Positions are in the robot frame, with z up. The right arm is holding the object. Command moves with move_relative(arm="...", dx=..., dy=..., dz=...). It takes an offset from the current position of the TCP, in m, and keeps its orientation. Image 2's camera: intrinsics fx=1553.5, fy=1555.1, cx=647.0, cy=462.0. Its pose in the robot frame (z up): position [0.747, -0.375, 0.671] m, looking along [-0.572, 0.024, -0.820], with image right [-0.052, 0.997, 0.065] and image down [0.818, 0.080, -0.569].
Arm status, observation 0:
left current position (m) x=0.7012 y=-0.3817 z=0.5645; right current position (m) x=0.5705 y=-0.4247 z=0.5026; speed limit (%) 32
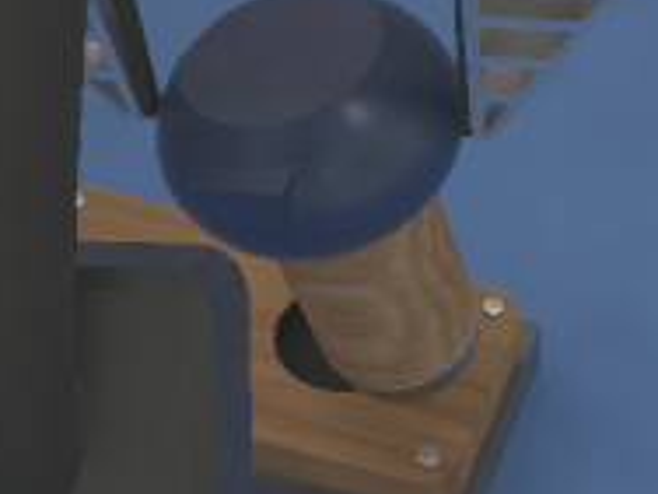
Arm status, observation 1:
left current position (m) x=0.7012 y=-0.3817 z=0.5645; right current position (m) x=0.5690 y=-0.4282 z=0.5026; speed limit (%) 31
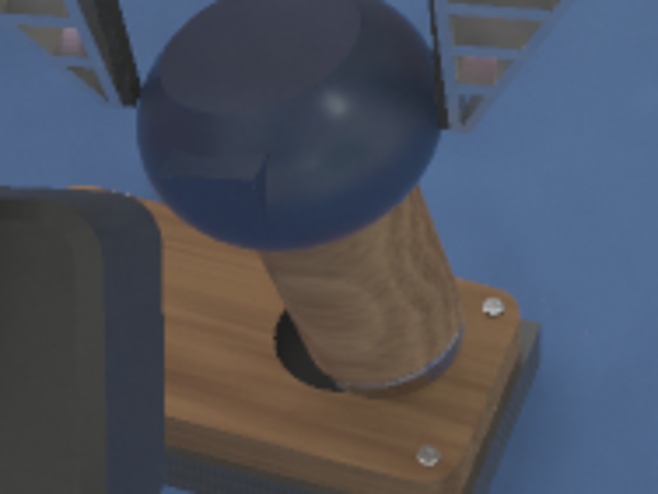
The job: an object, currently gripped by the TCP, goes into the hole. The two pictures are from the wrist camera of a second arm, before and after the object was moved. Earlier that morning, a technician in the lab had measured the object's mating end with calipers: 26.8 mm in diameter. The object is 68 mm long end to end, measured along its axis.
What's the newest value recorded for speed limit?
31%
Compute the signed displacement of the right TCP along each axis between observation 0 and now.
x=-0.0015 y=-0.0035 z=0.0000
